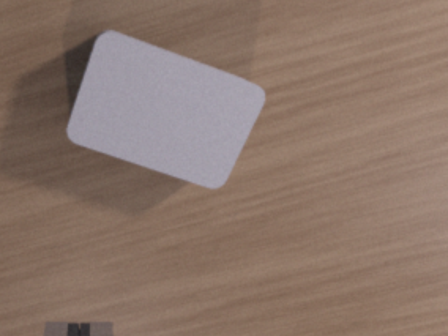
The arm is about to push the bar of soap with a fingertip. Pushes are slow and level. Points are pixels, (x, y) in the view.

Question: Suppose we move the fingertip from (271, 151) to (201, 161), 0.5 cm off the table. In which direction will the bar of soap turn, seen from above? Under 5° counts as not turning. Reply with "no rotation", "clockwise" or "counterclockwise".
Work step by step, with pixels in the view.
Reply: In the view, it goes mostly left.
The center of mass is at (161, 109).
The push's line passes below the center of mass.
Pushing left, below the center of mass, turns it clockwise.
Answer: clockwise
